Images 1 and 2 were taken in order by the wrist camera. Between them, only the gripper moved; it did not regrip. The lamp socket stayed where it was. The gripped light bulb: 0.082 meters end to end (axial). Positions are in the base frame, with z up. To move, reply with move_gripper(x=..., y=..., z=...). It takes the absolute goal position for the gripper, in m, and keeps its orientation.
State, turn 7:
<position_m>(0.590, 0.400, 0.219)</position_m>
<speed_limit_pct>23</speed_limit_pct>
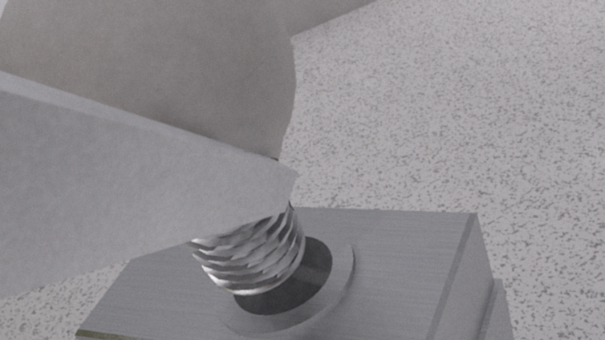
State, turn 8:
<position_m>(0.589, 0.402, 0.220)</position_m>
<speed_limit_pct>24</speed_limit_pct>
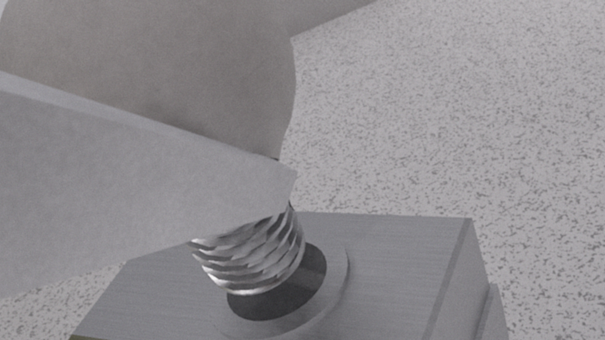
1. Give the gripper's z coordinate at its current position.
0.220
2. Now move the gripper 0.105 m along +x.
move_gripper(x=0.694, y=0.402, z=0.220)
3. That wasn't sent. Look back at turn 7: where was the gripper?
(0.590, 0.400, 0.219)
